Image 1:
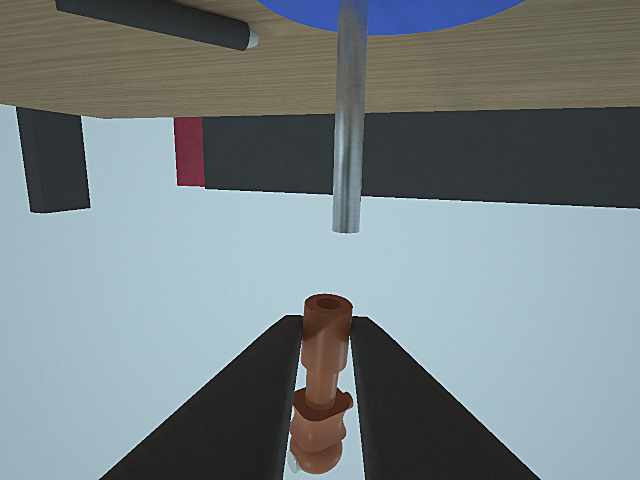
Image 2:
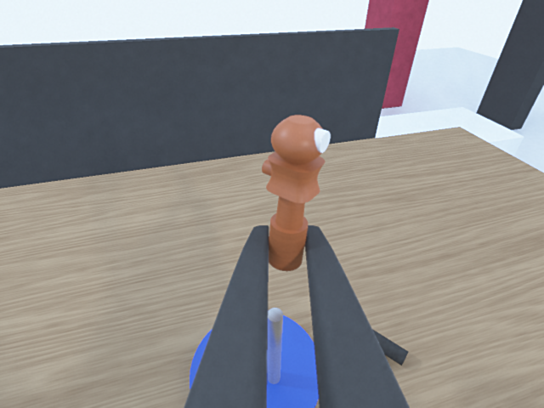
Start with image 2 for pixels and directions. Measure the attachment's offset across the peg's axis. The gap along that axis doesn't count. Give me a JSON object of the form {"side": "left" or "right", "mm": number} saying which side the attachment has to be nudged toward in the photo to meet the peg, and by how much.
{"side": "left", "mm": 3.7}
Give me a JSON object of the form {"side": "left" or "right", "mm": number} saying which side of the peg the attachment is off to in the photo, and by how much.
{"side": "right", "mm": 3.7}
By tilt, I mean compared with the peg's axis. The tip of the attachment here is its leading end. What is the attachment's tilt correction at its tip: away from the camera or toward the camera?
The tip needs 4.3° away from the camera.
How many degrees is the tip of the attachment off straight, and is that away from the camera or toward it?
4.3°, toward the camera
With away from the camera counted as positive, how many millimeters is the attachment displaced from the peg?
11.8 mm
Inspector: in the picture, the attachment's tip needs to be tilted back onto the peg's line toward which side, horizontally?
Right
